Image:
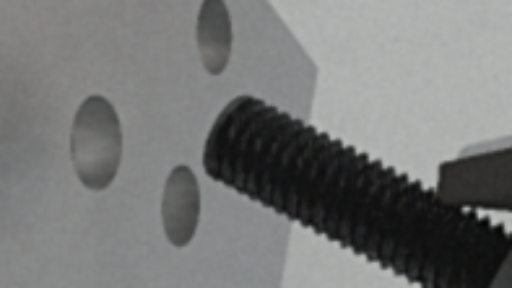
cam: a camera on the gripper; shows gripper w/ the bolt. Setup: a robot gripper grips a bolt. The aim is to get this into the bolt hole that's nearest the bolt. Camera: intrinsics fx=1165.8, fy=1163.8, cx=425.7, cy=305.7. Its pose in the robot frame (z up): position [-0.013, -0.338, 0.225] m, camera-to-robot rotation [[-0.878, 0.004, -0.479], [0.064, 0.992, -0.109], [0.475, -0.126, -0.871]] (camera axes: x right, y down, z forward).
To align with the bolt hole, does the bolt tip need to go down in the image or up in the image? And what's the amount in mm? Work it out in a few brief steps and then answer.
Tip at (228, 135), bolt hole at (97, 143)
Gap along the axis ≈ 17.6 mm
Pushed straight in, it lands at (104, 129)
Its miss has a component of 14.0 px up in the image
Scale that way ≈ 7.76 px/mm
Offset = 14.0 / 7.76 = 1.8 mm
Answer: 1.8 mm down
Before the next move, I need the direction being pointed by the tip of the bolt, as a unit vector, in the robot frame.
[0.66, -0.53, -0.53]
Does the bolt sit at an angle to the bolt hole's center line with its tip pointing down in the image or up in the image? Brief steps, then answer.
Tip at (228, 135)
30 mm back along its center line: (433, 241)
If it were straight, that would be at (458, 145)
The difference has a component of 97.1 px down in the image
At about 8.33 px/mm, that's 97.1 / 8.33 = 11.7 mm
Its rear end leans asin(11.7 / 30) = 23° that way, so its tip points up in the image
Answer: Up
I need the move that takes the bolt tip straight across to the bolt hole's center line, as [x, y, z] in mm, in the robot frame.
[1.1, 2.1, 0.7]
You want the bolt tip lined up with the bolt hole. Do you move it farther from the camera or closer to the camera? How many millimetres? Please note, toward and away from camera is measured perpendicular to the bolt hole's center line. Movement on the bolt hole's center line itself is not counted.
1.7 mm closer
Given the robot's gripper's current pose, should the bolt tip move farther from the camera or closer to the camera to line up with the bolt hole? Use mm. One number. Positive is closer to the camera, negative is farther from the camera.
1.7
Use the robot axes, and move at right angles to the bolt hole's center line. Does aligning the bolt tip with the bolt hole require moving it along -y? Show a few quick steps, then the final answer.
Move down in the image ≈ 1.8 mm, along [-0.02, 0.97, -0.26]
Move farther from the camera ≈ -1.7 mm, along [-0.70, -0.20, -0.69]
y: 1.8 × 0.97 + -1.7 × -0.2 = 2.1 mm
Answer: No
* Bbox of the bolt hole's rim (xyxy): [70, 94, 122, 191]
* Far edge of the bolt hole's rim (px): (122, 144)
